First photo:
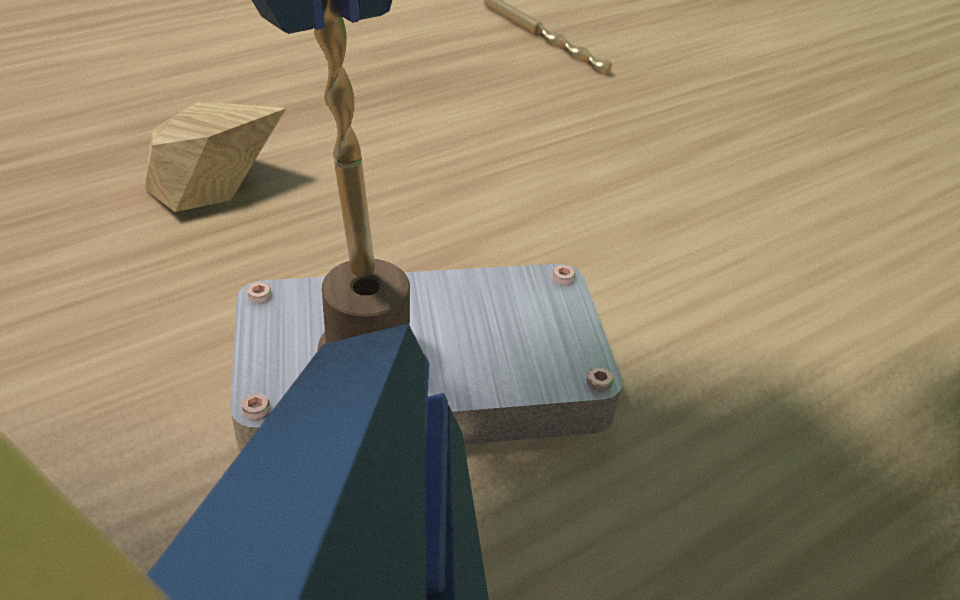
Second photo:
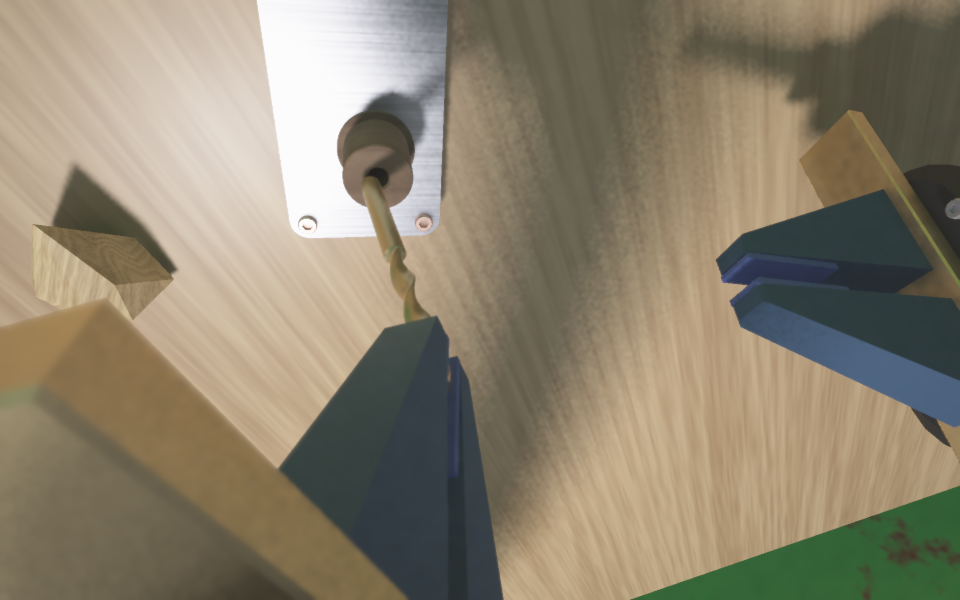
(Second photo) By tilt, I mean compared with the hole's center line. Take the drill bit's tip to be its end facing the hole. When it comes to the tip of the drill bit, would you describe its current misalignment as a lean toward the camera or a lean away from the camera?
Toward

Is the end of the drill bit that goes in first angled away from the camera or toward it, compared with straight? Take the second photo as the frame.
toward

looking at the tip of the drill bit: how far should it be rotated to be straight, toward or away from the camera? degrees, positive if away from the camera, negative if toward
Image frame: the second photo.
+4.5°

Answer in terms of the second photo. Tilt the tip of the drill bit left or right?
Right

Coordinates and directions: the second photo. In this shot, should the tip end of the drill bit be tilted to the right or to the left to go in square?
It should be tilted to the right.

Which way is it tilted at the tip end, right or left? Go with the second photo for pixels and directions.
left

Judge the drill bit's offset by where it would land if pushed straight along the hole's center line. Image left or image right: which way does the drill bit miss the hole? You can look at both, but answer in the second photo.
Image left

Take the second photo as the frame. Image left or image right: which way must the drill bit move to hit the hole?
Image right
